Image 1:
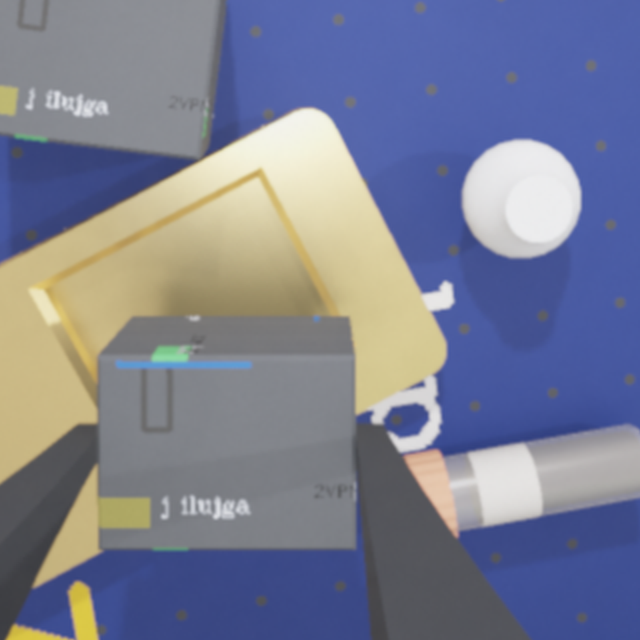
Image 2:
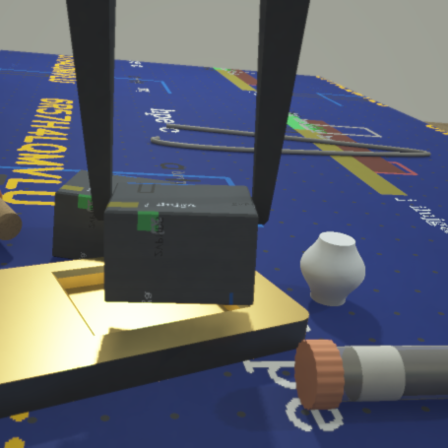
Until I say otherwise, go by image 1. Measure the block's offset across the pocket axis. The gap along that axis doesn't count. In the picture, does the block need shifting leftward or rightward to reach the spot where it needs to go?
It needs shifting leftward.
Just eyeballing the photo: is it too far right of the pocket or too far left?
It's too far right.
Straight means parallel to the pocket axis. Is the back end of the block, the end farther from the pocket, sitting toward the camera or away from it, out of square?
Toward the camera
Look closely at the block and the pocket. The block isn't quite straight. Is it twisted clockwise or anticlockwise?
clockwise
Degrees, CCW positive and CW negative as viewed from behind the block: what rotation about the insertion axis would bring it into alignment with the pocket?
28°
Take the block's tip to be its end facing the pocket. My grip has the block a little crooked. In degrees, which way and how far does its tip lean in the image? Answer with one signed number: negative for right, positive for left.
-4°
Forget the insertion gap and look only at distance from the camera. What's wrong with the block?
Too far from the camera.
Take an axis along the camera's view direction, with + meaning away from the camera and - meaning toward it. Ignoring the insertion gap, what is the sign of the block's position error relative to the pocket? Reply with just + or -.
+
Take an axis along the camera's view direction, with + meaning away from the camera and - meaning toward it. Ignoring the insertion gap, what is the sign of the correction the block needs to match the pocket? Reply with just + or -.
-
